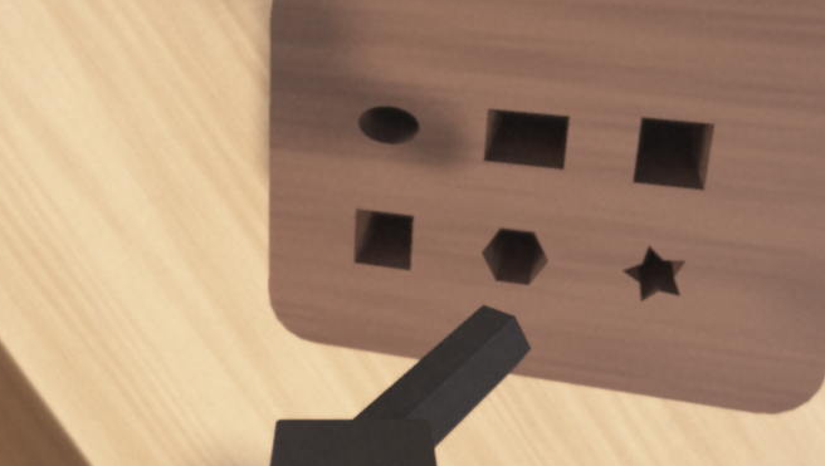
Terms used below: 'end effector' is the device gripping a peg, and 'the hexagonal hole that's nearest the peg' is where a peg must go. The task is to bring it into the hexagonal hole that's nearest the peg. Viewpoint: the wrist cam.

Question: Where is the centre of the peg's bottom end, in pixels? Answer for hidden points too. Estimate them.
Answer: (500, 335)
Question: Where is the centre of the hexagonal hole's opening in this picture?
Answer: (514, 256)
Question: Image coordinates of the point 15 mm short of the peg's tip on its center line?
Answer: (451, 380)
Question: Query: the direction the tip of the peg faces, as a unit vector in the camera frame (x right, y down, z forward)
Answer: [0.64, -0.38, 0.67]
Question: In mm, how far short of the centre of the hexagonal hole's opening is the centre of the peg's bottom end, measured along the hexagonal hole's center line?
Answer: 44.5 mm
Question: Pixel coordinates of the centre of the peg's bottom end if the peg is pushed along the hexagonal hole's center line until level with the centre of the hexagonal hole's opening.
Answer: (523, 243)
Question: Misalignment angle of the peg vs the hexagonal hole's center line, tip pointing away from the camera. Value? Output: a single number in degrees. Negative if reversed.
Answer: -15
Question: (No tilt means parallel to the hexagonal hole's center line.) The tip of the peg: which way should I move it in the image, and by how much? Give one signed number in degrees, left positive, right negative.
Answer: 23°
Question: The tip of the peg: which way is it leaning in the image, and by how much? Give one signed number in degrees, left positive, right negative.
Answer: -23°
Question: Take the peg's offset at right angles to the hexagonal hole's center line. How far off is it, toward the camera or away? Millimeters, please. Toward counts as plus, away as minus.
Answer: +3.6 mm
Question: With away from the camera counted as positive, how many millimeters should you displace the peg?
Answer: 3.6 mm
